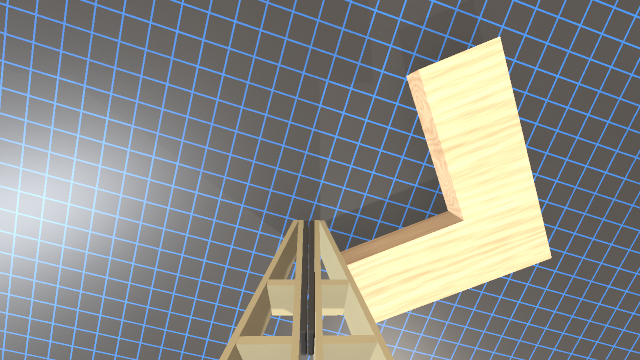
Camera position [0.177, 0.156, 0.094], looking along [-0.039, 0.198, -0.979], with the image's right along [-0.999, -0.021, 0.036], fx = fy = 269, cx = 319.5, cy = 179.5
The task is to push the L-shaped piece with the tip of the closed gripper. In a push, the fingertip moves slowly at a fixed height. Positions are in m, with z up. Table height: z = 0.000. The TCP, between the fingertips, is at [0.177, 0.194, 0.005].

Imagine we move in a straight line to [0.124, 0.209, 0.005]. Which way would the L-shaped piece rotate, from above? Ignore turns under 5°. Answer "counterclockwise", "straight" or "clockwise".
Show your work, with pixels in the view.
The push goes from [308, 235] to [449, 273].
In the view, it goes mostly right.
The center of mass is at [452, 207].
The push's line passes below the center of mass.
Pushing right, below the center of mass, turns it counterclockwise.
Answer: counterclockwise
